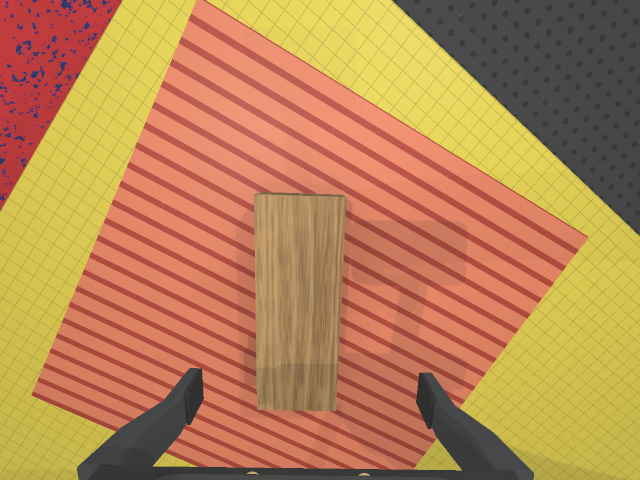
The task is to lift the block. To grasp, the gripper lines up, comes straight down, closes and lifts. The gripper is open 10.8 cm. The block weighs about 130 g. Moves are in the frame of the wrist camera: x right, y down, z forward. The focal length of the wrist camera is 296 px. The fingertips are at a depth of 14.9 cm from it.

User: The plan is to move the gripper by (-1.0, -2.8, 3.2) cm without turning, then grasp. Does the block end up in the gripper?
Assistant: No

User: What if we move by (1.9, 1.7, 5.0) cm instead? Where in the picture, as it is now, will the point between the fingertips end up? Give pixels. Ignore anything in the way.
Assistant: (341, 374)

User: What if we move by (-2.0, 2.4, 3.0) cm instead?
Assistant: (280, 400)
